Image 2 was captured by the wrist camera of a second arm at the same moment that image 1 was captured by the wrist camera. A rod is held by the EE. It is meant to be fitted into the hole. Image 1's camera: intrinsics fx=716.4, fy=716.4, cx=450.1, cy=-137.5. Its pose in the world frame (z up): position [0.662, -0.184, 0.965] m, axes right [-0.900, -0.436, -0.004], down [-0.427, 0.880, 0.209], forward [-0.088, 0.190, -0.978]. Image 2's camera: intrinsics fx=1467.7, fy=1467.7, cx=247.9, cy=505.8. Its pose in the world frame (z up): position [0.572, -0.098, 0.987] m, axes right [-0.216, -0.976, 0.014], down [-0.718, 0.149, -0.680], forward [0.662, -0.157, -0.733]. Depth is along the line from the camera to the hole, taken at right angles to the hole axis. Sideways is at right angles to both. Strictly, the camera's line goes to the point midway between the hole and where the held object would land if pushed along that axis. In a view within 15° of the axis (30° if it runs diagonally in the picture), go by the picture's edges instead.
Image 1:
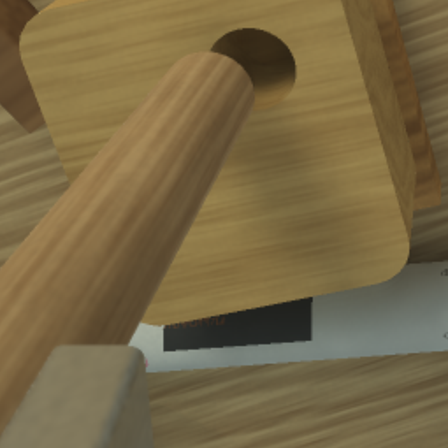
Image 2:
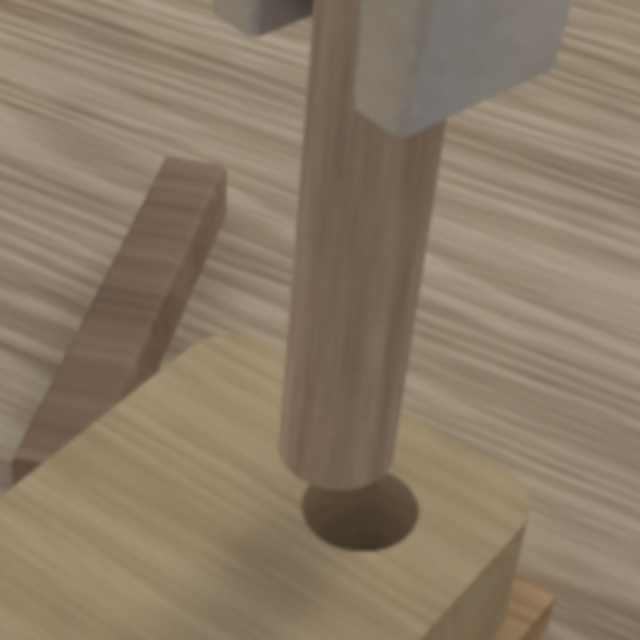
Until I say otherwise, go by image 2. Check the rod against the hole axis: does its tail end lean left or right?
right
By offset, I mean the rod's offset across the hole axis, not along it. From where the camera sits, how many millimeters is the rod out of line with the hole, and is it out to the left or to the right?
2.9 mm, to the left
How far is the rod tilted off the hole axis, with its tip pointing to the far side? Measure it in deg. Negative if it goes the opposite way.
-1
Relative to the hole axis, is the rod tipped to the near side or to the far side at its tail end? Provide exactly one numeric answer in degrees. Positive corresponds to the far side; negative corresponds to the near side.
1
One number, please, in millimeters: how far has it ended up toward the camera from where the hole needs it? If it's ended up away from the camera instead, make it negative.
-2.3 mm
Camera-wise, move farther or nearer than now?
Nearer
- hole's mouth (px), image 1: x=251, y=69
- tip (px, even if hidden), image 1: x=210, y=91
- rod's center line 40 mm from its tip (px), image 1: x=13, y=381
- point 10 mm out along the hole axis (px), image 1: x=227, y=112
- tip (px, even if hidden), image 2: x=335, y=454
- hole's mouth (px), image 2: x=360, y=507
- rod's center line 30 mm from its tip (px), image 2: x=366, y=193
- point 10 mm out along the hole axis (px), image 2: x=367, y=435
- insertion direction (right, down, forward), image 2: [-0.01, 0.68, 0.73]
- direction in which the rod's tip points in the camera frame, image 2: [-0.04, 0.69, 0.72]
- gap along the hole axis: 4.7 mm
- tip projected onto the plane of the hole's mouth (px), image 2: x=332, y=488
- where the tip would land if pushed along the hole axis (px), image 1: x=222, y=72
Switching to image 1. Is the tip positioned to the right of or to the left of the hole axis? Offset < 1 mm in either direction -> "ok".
left
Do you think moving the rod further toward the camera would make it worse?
No
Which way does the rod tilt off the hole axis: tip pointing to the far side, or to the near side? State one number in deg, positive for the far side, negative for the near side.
2
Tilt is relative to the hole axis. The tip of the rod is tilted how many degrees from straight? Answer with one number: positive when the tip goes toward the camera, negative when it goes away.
-2°
